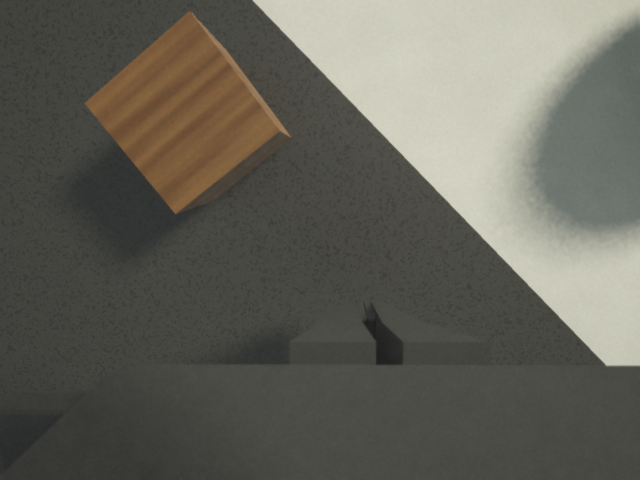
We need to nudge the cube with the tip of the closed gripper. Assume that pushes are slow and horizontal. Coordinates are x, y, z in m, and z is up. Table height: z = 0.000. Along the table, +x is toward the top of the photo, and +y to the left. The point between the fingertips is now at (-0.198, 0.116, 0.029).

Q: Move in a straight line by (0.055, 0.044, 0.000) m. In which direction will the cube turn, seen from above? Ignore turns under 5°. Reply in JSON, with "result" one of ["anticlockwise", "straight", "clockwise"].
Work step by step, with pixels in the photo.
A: The push goes from (362, 326) to (207, 138).
In the photo, it goes mostly up.
The center of mass is at (203, 123). Projected to the push's height, it's at (191, 119).
The push's line passes through the center of mass.
Pushing up, through the center of mass, slides it with almost no turn.
Answer: {"result": "straight"}

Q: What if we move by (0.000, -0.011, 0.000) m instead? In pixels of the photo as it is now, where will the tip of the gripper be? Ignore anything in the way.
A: (397, 326)

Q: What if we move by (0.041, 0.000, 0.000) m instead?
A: (365, 190)

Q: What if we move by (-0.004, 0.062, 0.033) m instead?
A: (105, 397)

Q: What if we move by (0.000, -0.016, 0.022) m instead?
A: (434, 361)

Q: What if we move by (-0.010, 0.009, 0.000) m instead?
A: (332, 356)

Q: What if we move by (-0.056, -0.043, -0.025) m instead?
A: (465, 438)
